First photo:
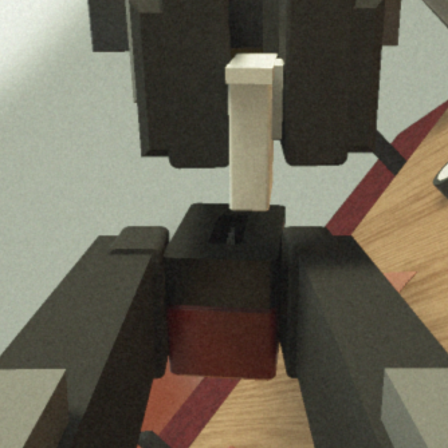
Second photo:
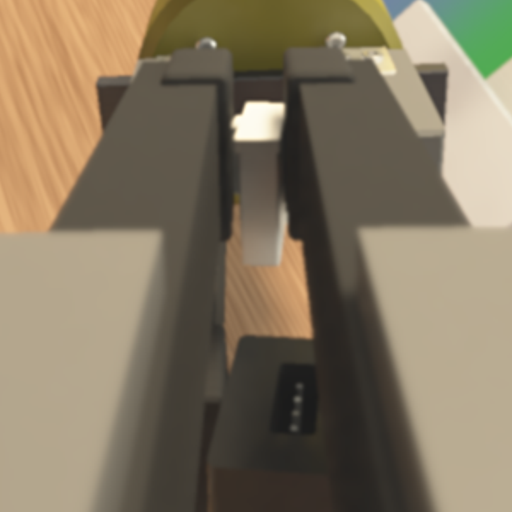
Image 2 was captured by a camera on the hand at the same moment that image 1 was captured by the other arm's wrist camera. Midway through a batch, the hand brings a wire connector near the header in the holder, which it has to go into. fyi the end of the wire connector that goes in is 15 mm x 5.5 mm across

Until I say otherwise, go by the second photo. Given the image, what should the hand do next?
Move the wire connector 4.3 mm to the right and 19.8 mm toward the viewer. Then push it straight in.
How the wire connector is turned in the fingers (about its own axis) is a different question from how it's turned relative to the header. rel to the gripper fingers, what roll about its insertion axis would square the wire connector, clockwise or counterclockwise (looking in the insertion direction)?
counterclockwise
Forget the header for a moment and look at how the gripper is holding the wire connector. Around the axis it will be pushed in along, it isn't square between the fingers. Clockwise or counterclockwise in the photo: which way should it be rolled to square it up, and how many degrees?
counterclockwise, 5 degrees
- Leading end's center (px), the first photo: (252, 195)
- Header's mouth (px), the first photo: (229, 228)
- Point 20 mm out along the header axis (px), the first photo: (227, 121)
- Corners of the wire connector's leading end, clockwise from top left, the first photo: (238, 181), (273, 181), (268, 212), (229, 211)
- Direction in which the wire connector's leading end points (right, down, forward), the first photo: [0.01, 0.92, 0.39]
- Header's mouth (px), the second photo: (296, 396)
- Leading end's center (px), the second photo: (264, 243)
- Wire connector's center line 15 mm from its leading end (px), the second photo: (262, 150)
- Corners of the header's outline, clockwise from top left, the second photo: (280, 362), (321, 364), (315, 436), (268, 432)
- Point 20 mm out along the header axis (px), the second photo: (296, 260)
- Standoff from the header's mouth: 12.8 mm
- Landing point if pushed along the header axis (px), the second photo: (266, 318)
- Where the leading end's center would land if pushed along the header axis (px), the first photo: (253, 272)
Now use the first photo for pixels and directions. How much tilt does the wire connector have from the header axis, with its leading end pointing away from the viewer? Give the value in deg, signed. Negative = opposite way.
0
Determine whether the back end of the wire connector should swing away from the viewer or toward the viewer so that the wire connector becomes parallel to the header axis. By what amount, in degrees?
0°
